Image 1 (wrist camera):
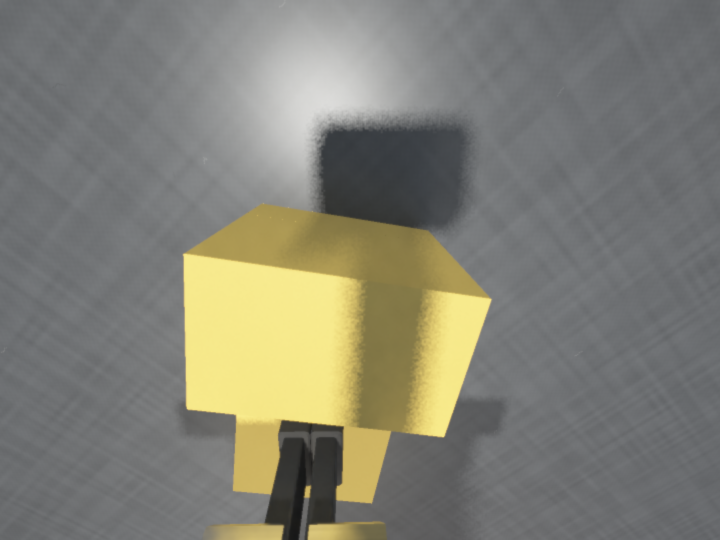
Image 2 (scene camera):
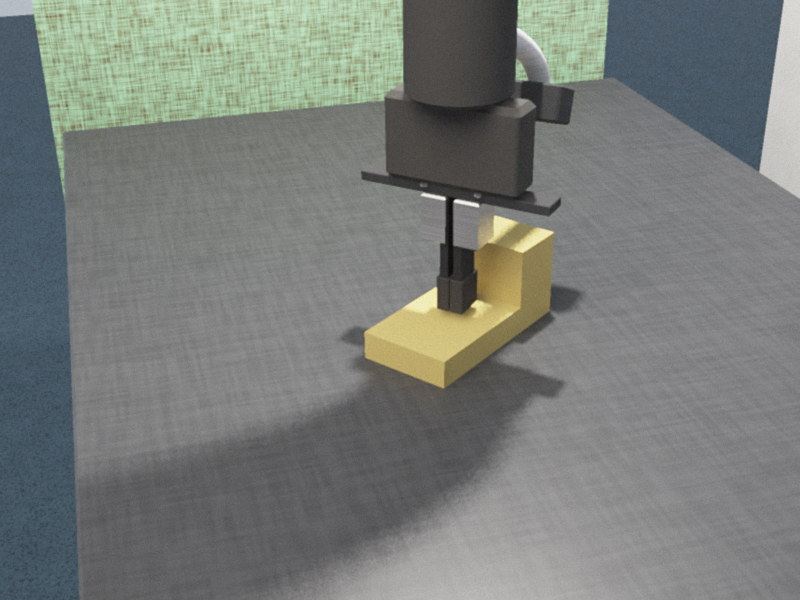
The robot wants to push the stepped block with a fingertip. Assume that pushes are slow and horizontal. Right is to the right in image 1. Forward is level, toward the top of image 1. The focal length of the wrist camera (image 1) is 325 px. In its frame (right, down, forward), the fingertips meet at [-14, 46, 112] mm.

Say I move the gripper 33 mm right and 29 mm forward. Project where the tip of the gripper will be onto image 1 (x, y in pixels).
[420, 330]

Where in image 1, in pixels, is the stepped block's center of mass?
[326, 352]

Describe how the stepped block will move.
It slides, and turns counterclockwise by about 10° (seen from above).
